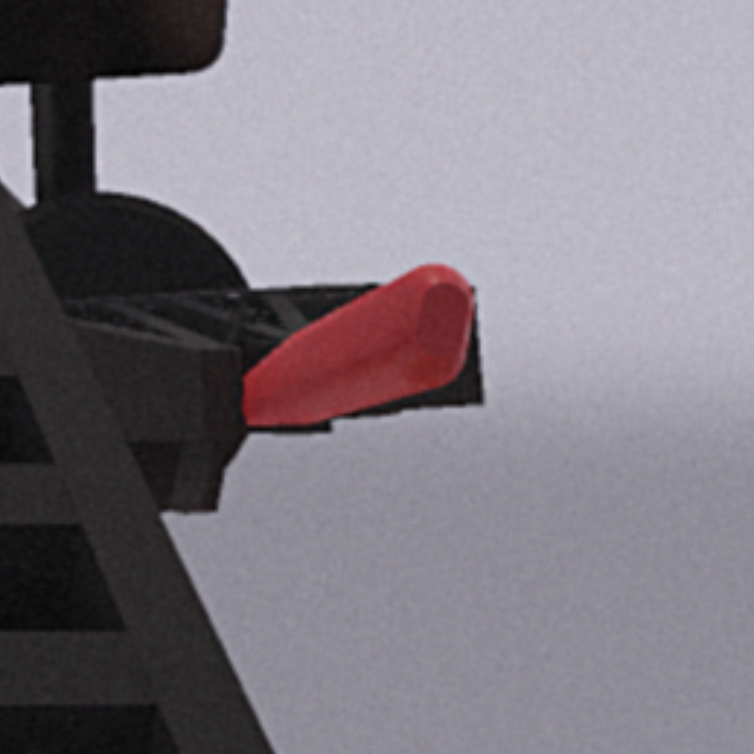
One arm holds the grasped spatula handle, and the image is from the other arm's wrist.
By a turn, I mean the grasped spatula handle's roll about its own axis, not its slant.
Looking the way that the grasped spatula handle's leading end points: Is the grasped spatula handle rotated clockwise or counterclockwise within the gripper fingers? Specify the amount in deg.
Counterclockwise, 17°

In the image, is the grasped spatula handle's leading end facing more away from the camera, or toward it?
Toward

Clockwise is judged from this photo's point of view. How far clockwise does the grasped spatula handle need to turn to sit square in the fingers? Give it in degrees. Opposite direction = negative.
-17

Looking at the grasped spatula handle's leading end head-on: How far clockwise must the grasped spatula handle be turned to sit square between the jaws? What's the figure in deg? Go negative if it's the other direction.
-17
